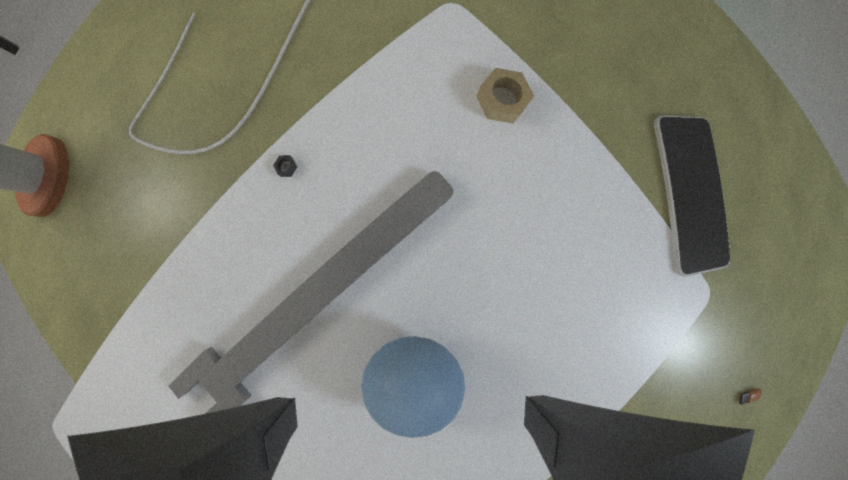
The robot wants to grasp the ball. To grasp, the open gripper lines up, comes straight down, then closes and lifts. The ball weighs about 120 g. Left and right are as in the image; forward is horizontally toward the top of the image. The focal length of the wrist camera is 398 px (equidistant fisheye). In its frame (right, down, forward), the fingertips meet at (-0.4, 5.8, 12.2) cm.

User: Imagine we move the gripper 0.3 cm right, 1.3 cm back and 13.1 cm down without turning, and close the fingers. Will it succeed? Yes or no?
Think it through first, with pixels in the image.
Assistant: Open fingertips: (355, 355) and (472, 354)
Their height above the table: 5.1 cm
Way in: clear.
The fingers overlap it by 1.4 cm from their tips.
They meet a corner or a slope.
That's too steep for friction to hold.
Answer: No

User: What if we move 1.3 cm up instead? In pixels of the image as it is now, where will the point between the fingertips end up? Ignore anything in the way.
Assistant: (410, 432)

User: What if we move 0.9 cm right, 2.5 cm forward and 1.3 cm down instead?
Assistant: (437, 334)

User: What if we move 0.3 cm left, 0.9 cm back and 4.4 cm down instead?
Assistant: (402, 394)

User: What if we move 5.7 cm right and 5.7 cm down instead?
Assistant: (527, 364)

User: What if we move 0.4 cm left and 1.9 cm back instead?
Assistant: (398, 464)

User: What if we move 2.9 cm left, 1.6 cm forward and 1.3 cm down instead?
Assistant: (328, 359)

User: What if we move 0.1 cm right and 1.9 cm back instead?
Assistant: (414, 464)

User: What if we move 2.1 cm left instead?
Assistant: (348, 415)
